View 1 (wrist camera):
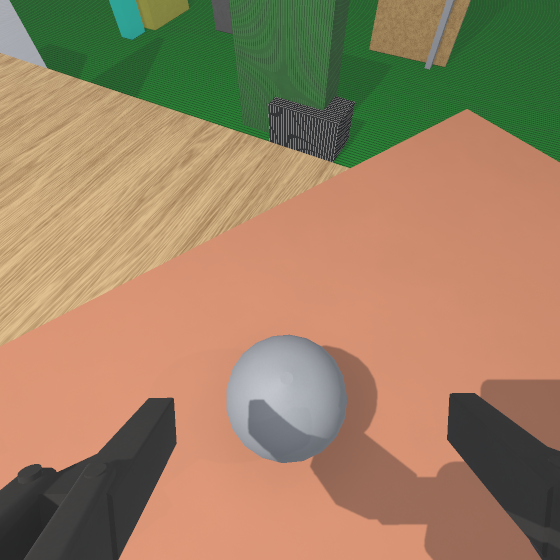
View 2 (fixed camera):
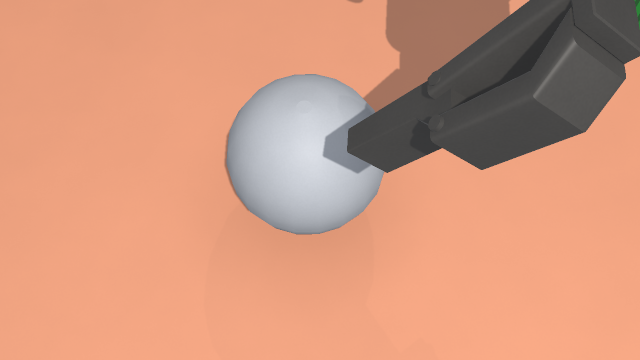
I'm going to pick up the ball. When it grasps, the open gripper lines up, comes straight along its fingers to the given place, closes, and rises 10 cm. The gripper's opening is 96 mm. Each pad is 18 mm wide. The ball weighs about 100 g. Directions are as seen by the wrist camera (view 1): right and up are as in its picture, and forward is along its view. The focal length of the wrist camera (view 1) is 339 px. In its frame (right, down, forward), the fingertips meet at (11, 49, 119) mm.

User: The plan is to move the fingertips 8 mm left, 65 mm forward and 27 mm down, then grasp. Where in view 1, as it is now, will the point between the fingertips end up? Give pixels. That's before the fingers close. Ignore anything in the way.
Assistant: (286, 419)

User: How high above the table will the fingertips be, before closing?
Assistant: 38 mm

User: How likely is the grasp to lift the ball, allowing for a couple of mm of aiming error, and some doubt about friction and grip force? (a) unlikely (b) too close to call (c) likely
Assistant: c

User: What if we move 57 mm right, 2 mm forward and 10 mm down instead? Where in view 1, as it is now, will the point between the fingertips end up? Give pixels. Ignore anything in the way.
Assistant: (470, 445)

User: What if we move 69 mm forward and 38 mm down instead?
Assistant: (300, 437)

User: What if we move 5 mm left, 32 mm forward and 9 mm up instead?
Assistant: (294, 369)
